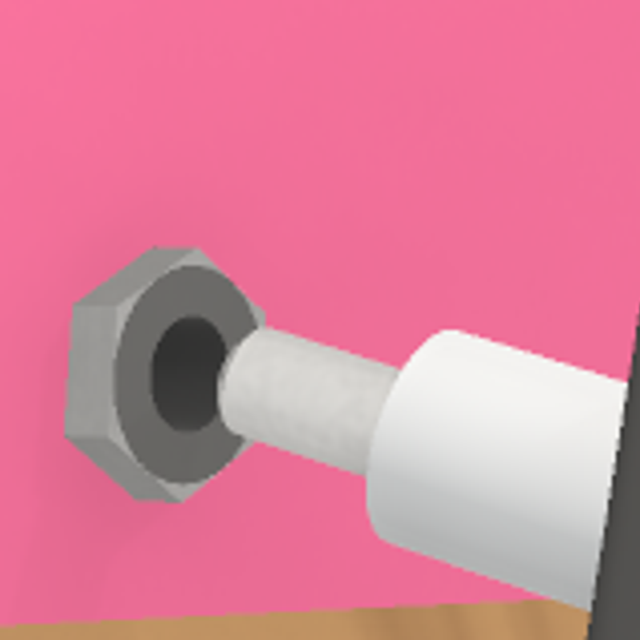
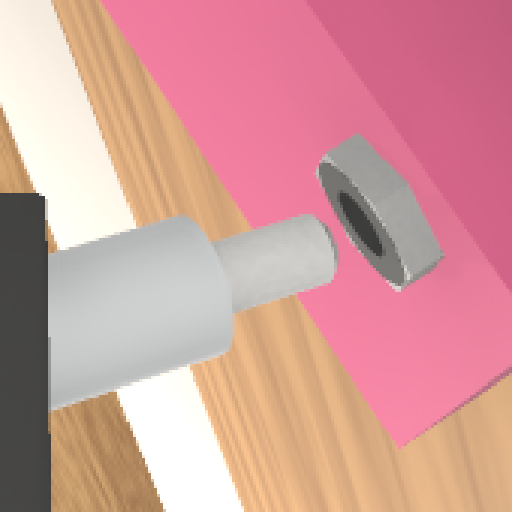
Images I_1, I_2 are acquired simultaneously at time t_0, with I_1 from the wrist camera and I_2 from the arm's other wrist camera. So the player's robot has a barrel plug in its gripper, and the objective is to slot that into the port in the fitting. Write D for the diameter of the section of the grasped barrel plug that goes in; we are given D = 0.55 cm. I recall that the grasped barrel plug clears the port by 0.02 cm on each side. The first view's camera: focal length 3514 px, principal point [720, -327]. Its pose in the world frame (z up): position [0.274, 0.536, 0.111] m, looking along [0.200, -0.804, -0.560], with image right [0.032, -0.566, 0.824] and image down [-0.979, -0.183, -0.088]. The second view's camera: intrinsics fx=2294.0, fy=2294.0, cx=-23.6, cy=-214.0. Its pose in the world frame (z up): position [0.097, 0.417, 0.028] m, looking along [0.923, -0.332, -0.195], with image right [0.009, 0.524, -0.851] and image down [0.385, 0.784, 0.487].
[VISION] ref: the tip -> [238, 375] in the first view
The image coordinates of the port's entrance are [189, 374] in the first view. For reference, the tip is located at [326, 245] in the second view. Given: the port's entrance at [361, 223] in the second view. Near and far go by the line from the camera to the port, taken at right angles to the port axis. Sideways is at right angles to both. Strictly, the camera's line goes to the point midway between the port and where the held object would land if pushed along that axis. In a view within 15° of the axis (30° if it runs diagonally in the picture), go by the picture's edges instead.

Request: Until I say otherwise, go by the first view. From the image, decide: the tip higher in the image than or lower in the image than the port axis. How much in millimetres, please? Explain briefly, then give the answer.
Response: Tip at [238, 375], port at [189, 374]
Gap along the axis ≈ 3.3 mm
Pushed straight in, it lands at [190, 374]
Its miss has a component of 0.1 px toward the top of the picture
Scale that way ≈ 19.88 px/mm
Offset = 0.1 / 19.88 = 0.0 mm
Answer: 0.0 mm
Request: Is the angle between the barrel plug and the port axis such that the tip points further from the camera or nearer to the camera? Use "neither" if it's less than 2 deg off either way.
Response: Nearer
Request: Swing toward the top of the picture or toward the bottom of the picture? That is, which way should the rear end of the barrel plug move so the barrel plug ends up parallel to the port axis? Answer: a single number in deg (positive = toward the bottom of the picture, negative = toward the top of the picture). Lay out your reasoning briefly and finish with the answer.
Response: Tip at [238, 375]
10 mm back along its center line: [406, 430]
If it were straight, that would be at [390, 380]
The difference has a component of 49.7 px toward the bottom of the picture
At about 20.67 px/mm, that's 49.7 / 20.67 = 2.4 mm
Its rear end leans asin(2.4 / 10) = 14° that way, so its tip points toward the top of the picture
Answer: -14
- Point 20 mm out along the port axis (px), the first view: [496, 384]
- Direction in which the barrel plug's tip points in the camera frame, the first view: [-0.89, -0.19, 0.41]
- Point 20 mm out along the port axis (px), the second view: [144, 362]
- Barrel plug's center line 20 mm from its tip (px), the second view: [91, 318]
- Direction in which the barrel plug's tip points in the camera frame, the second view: [0.92, -0.20, 0.34]
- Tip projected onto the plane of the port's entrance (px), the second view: [361, 223]
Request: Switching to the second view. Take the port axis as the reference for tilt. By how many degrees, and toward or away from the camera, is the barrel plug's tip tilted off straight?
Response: 13 degrees, away from the camera.
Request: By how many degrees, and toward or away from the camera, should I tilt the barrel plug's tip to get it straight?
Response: 13 degrees, toward the camera.
